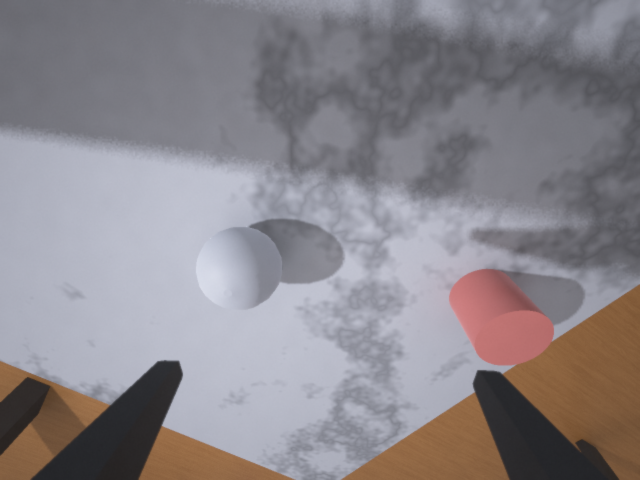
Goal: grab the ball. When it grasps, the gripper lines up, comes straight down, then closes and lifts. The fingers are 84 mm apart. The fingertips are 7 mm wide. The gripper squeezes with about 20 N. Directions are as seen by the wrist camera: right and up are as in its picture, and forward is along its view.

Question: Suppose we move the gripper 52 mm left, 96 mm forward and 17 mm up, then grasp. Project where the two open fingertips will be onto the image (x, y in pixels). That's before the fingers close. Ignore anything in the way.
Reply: (171, 272) and (307, 275)

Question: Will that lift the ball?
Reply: Yes

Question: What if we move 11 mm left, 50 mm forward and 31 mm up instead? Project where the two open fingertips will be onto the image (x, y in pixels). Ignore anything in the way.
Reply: (209, 252) and (392, 255)

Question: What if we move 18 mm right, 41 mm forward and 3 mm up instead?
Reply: (268, 318) and (466, 323)

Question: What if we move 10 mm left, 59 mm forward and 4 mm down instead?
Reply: (218, 323) and (390, 328)
